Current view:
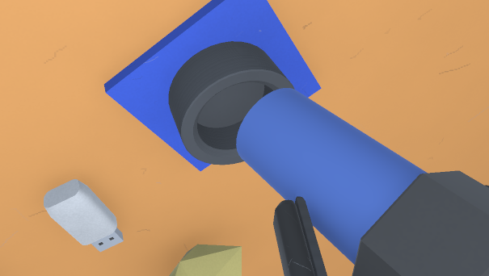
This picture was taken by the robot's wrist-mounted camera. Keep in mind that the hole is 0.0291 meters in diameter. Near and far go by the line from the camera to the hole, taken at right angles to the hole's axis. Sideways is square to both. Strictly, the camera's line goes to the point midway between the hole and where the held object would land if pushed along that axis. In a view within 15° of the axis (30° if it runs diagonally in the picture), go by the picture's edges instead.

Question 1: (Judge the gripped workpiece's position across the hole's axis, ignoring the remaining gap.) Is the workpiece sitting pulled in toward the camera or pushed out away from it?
Pulled in toward the camera, 8.9 mm.

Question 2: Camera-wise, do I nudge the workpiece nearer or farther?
farther

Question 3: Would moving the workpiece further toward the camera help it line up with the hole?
No

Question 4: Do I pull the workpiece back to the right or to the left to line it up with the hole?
left

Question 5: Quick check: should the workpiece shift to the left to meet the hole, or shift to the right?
It should shift to the left.

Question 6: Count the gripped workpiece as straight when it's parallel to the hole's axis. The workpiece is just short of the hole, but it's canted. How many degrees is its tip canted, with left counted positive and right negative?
+16°
